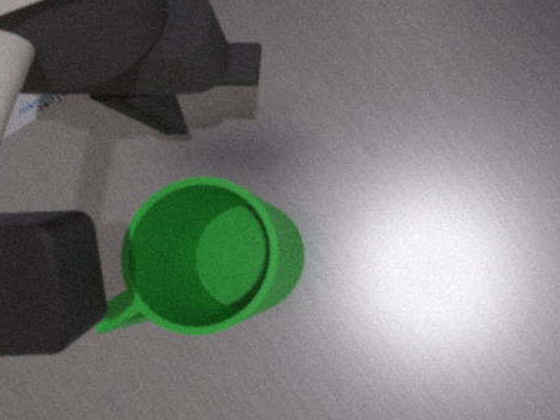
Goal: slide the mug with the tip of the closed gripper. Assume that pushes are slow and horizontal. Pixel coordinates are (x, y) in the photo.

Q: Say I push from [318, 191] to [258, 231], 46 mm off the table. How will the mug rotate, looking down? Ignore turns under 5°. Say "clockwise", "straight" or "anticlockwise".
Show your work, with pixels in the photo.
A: In the photo, it goes mostly left.
The center of mass is at [221, 261]. Projected to the push's height, it's at [215, 261].
The push's line passes through the center of mass.
Pushing left, through the center of mass, slides it with almost no turn.
Answer: straight
